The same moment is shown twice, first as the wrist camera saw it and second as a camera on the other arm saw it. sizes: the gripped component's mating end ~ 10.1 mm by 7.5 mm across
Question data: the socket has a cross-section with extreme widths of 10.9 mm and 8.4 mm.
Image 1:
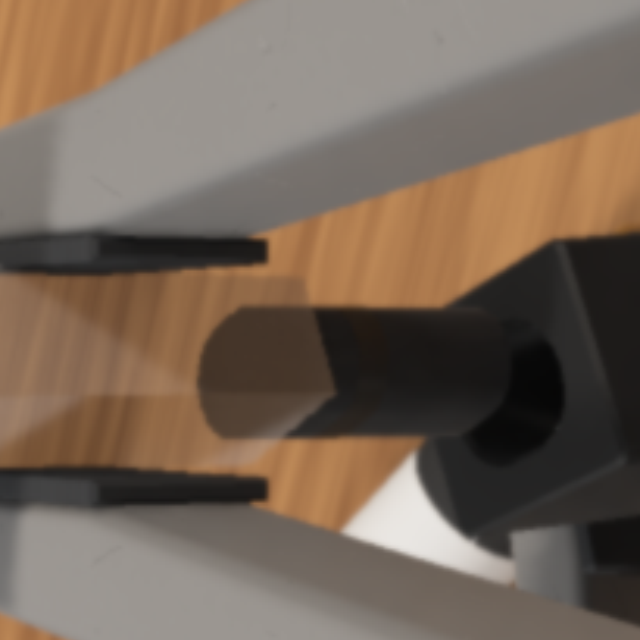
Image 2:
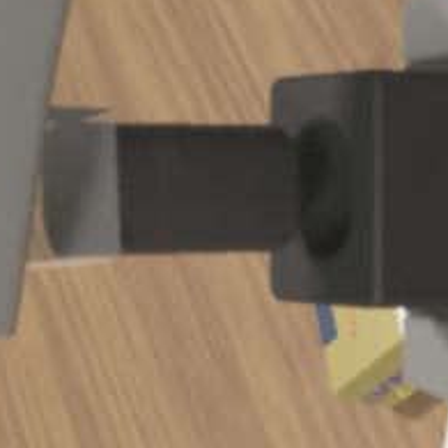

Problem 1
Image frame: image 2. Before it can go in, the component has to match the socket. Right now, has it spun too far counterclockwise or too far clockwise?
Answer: counterclockwise
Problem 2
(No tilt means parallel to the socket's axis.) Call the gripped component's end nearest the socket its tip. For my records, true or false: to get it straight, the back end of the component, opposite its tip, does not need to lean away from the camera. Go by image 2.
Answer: True
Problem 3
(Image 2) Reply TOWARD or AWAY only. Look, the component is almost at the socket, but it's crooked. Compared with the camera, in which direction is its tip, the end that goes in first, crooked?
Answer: TOWARD
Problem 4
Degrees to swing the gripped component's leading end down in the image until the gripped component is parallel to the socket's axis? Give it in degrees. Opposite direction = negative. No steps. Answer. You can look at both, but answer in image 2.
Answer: 0
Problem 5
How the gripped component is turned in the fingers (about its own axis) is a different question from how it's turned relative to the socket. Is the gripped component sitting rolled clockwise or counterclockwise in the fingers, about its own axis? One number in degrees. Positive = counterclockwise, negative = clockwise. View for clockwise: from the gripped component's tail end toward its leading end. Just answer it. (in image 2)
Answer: 26
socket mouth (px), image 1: (506, 393)
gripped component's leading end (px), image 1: (467, 372)
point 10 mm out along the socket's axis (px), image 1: (387, 406)
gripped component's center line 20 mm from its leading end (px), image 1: (212, 372)
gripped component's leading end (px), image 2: (278, 188)
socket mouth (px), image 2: (319, 189)
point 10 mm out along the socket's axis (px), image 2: (209, 189)
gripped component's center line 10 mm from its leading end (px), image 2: (160, 188)
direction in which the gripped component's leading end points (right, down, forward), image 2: [0.87, 0.00, 0.49]
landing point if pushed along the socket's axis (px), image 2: (308, 188)
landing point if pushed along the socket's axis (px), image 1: (500, 369)
